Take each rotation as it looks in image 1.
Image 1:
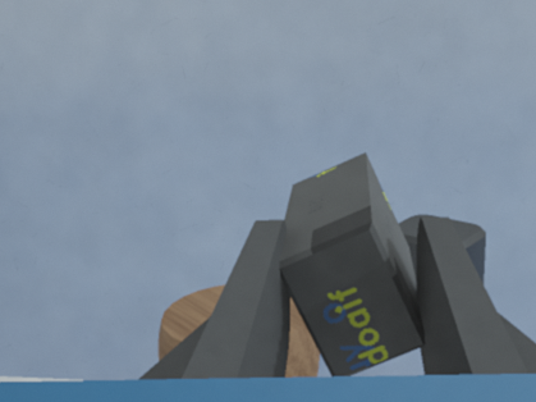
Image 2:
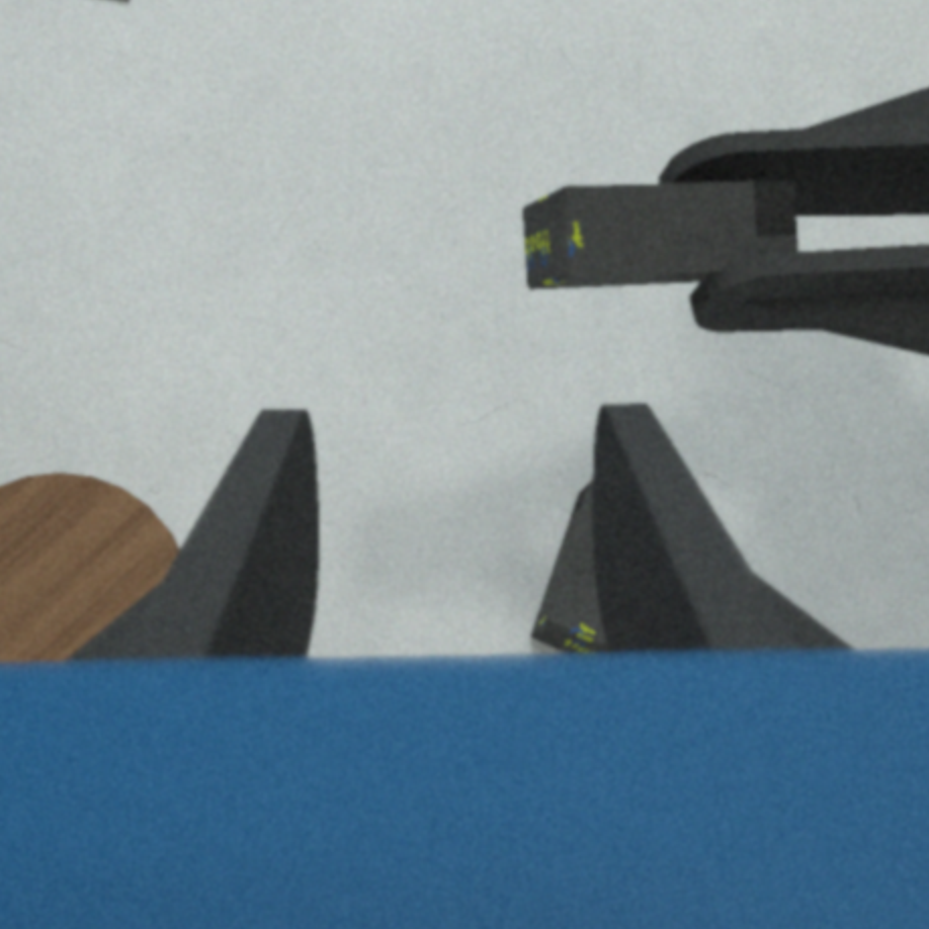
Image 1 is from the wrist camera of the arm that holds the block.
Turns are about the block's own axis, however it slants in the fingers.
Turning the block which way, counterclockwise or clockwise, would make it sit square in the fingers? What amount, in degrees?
23 degrees clockwise
